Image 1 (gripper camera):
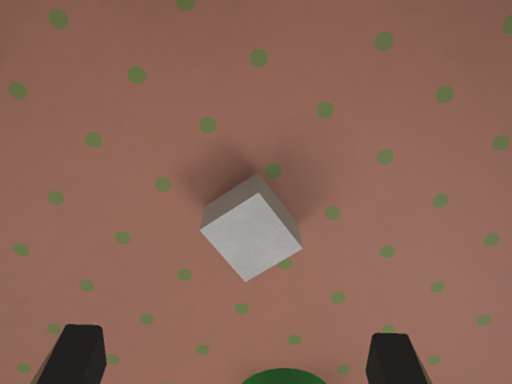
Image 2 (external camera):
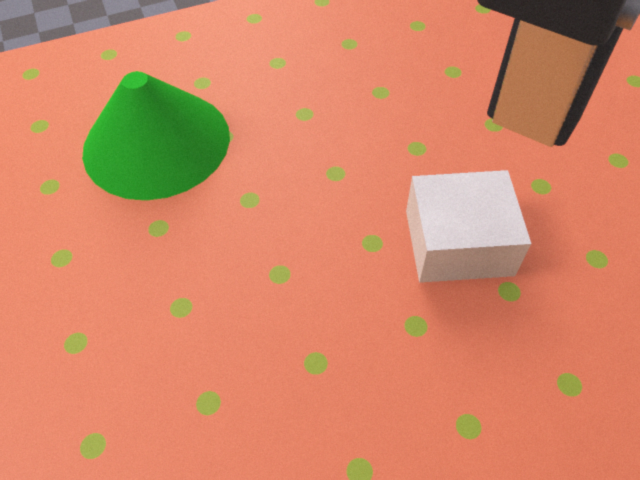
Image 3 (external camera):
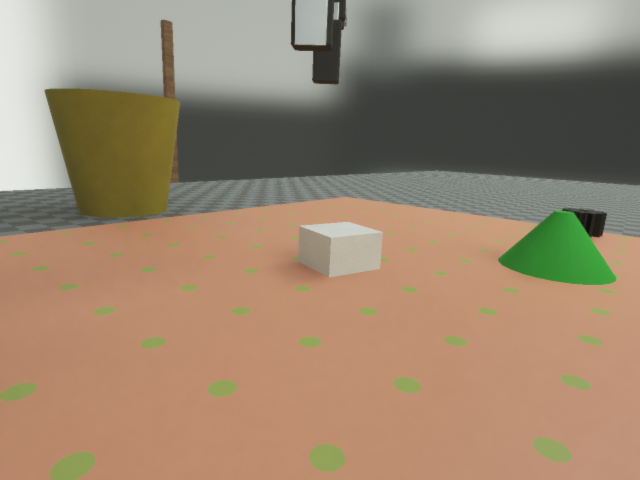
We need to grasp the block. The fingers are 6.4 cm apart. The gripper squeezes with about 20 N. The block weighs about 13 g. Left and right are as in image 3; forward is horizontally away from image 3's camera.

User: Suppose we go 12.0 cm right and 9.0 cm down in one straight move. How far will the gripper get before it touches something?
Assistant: About 13.4 cm
